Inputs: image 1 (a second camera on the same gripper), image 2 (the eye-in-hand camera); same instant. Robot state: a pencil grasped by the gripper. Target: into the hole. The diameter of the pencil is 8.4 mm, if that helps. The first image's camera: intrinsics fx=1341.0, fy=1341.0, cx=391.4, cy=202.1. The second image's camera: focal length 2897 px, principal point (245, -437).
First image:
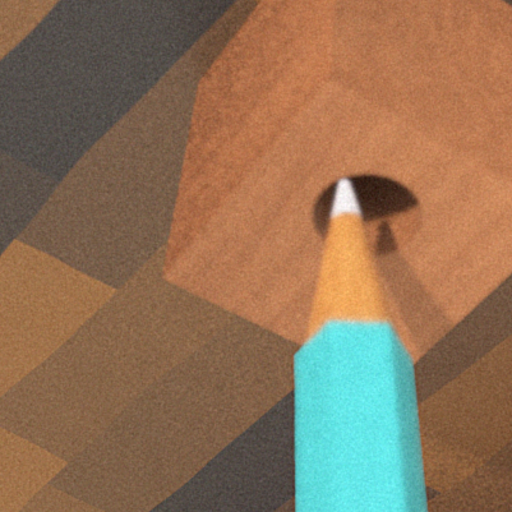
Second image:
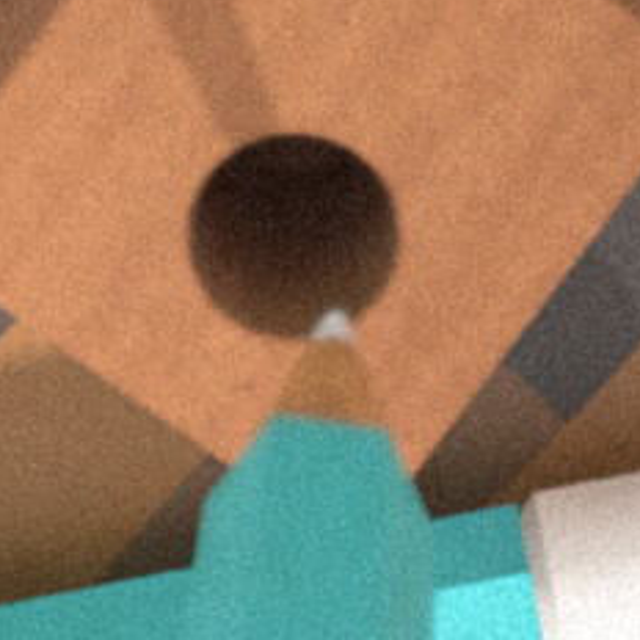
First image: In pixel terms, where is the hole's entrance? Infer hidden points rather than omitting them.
(367, 216)
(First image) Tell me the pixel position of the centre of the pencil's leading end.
(344, 184)
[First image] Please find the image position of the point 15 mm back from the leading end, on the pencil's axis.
(351, 313)
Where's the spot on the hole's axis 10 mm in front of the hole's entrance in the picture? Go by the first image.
(365, 299)
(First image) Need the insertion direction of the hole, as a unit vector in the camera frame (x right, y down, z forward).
[0.00, -0.65, 0.76]
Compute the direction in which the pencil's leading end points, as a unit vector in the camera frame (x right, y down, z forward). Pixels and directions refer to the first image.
[-0.06, -0.65, 0.76]
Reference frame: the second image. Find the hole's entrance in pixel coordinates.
(293, 237)
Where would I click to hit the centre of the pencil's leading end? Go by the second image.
(335, 320)
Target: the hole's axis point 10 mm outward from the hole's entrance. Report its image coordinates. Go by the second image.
(297, 322)
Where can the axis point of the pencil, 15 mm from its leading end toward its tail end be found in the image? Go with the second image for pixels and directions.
(323, 465)
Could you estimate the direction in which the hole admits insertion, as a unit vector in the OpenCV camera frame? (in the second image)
[0.00, -0.11, 0.99]
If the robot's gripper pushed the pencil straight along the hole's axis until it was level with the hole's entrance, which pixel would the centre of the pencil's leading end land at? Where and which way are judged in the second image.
(335, 319)
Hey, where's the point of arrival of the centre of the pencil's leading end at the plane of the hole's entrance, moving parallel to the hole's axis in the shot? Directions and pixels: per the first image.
(344, 182)
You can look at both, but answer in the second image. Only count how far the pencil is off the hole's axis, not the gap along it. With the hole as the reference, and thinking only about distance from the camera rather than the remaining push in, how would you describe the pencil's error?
Further from the camera than the target
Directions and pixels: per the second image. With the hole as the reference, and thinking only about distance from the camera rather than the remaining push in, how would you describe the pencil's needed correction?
Closer to the camera
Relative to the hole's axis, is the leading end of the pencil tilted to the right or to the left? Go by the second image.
Right
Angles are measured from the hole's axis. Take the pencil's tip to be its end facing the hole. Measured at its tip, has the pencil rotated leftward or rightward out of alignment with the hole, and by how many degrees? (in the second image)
Rightward, 3°
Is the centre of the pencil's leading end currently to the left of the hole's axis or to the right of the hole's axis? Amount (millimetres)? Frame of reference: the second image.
1.6 mm right
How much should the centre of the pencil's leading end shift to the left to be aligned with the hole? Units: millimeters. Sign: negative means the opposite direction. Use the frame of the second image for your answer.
1.6
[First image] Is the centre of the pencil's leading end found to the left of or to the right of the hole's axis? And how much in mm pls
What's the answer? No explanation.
2.0 mm left
